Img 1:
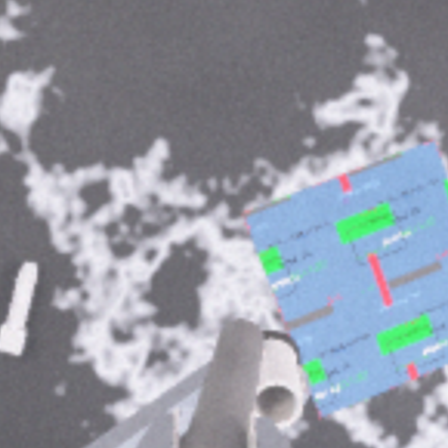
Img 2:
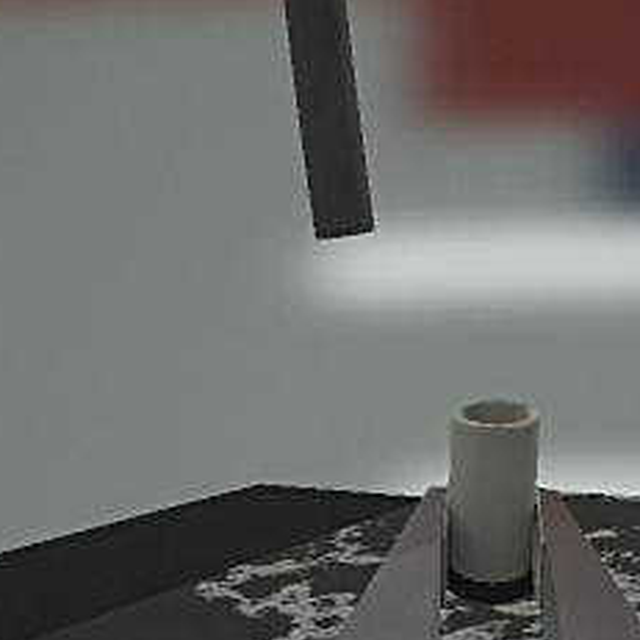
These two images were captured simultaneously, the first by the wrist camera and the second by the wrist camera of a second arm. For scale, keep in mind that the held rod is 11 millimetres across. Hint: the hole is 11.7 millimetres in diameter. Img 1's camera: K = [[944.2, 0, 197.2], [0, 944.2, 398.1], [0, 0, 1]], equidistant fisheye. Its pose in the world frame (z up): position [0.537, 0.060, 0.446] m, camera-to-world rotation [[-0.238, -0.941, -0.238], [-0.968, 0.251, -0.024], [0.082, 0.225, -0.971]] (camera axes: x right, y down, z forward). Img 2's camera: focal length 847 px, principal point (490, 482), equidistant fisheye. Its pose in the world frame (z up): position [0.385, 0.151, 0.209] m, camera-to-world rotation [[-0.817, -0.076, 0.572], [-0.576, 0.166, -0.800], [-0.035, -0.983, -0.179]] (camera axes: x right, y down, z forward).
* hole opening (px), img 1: (275, 405)
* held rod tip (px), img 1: (241, 341)
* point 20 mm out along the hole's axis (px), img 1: (279, 439)
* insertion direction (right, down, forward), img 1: [0.03, -0.44, 0.90]
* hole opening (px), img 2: (495, 411)
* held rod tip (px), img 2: (345, 234)
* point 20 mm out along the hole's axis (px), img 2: (499, 297)
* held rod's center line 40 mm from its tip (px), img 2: (317, 20)
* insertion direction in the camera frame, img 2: [-0.03, 0.91, 0.41]
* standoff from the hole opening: 0.0278 m
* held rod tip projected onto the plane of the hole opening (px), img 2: (348, 380)
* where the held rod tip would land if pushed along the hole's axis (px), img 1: (240, 300)

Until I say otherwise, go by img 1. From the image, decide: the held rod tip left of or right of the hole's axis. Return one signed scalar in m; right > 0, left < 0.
-0.0075

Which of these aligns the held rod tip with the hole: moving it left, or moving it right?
right

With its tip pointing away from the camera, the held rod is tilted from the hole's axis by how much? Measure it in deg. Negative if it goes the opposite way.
8

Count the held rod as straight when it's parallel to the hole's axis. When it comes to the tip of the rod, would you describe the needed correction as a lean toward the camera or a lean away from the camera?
Toward

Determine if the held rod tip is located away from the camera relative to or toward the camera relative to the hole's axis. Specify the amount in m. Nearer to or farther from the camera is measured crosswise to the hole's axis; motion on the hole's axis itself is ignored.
toward, 0.0314 m

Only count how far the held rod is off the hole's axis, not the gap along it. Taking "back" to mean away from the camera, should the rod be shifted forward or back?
back

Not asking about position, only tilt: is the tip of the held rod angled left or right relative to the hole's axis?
right

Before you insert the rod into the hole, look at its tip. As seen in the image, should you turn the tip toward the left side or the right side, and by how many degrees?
The left side, 4 degrees
